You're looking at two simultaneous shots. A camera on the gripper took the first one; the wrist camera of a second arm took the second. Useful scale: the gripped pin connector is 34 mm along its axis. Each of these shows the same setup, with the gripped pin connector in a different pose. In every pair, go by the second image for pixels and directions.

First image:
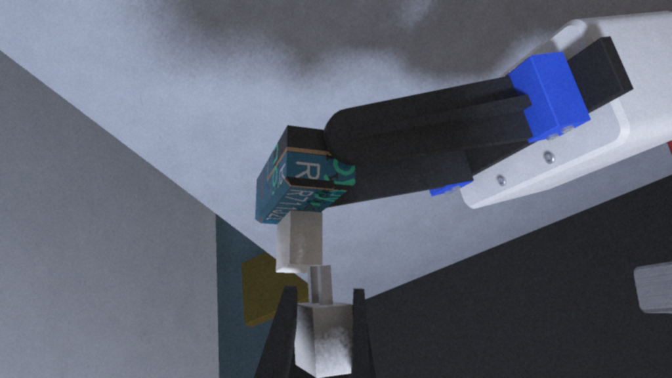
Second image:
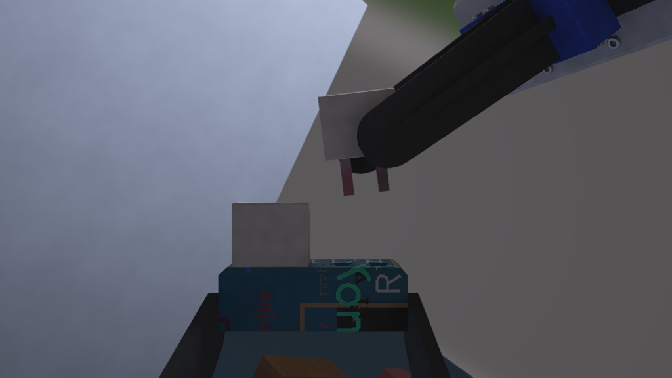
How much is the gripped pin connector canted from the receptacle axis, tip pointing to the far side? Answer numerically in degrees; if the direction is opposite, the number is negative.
6

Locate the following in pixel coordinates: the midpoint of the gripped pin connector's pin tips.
x=366, y=192

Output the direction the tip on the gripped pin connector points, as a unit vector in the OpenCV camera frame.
[0.12, 0.99, 0.09]

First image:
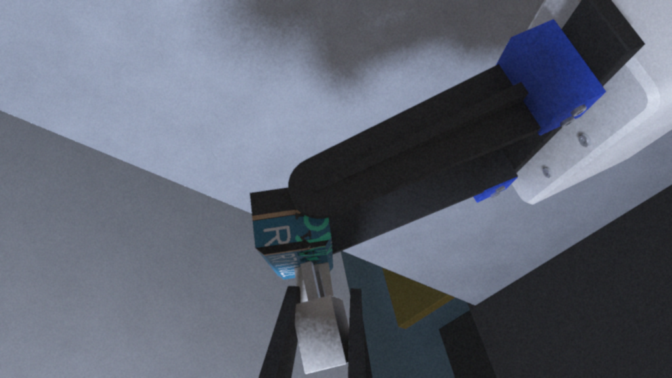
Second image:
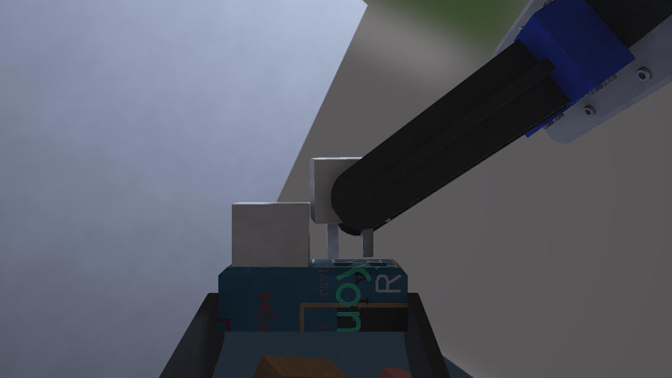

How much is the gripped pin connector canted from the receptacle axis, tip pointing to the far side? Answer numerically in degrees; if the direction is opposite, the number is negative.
5

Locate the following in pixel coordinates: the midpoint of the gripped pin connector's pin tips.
x=349, y=256

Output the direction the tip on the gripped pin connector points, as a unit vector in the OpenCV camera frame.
[0.01, 1.00, 0.08]

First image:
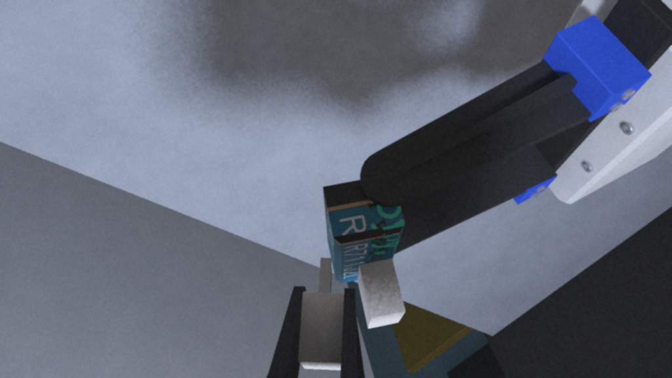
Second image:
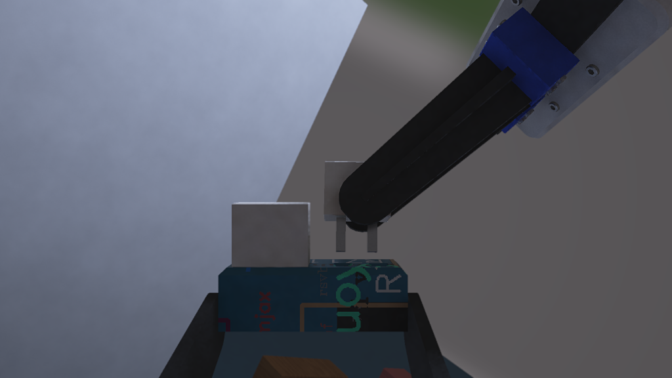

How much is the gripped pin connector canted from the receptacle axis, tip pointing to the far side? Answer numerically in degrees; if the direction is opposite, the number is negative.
-14

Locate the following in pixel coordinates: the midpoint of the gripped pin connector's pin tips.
x=356, y=251

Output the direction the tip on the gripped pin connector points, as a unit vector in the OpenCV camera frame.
[-0.02, 0.97, -0.24]
